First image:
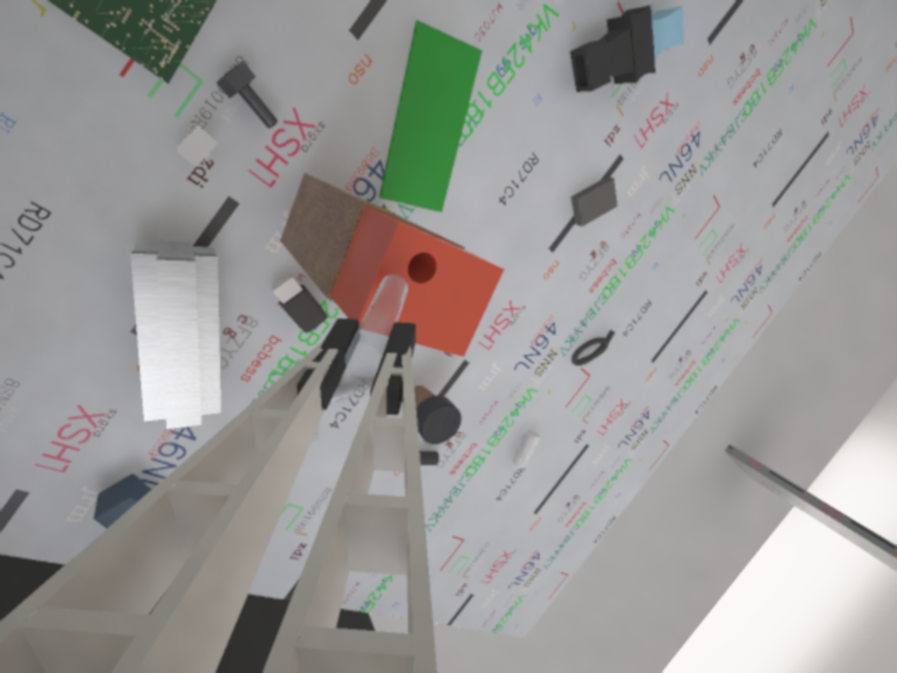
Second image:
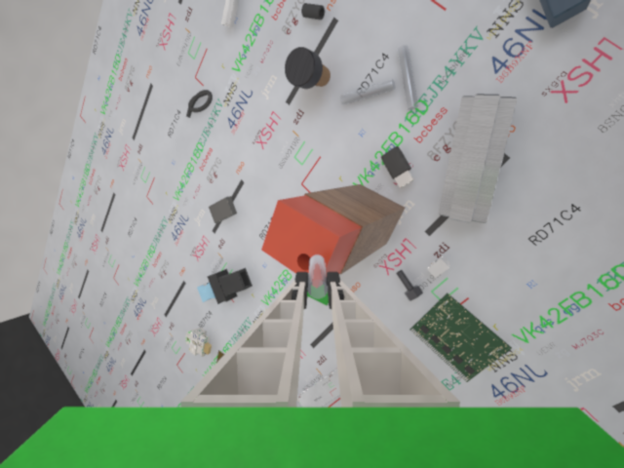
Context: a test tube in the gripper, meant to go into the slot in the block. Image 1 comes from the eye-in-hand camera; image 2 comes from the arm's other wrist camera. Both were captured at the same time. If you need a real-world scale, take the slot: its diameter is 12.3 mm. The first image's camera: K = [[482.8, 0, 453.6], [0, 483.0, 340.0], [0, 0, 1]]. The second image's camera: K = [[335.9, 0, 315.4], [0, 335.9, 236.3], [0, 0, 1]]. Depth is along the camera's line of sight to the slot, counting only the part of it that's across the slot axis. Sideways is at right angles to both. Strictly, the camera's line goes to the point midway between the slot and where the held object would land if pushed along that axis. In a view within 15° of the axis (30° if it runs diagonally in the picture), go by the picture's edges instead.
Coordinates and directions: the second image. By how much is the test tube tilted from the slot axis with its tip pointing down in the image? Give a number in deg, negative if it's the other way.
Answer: -12

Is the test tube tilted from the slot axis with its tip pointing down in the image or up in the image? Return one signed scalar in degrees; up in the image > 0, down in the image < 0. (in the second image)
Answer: 12

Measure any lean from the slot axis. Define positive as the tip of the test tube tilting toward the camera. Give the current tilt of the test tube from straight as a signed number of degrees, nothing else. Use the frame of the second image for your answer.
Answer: -28

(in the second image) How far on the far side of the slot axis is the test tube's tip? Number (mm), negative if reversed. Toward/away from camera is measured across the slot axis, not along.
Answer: -13.9

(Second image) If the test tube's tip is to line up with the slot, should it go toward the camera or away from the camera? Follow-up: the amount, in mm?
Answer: Away, 13.9 mm
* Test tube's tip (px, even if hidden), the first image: (394, 286)
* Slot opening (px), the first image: (422, 268)
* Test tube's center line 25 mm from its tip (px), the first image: (382, 315)
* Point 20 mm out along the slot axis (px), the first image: (446, 283)
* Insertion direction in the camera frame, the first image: [-0.47, -0.39, 0.79]
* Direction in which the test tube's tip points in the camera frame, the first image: [0.04, -0.46, 0.89]
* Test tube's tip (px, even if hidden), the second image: (317, 261)
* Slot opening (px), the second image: (304, 262)
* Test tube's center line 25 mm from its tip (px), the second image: (317, 272)
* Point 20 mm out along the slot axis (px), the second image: (288, 270)
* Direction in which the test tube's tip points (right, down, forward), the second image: [0.00, -0.17, 0.98]
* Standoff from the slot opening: 6.6 mm
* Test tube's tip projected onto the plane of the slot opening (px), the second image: (322, 259)
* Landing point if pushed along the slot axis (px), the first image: (388, 281)

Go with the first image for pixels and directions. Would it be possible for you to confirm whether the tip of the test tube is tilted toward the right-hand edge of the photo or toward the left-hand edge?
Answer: It is tilted toward the right-hand edge.

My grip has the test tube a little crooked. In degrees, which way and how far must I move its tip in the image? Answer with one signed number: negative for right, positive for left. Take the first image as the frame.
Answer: 30°

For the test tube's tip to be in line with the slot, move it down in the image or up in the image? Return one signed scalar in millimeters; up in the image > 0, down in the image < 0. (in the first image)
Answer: 3.1
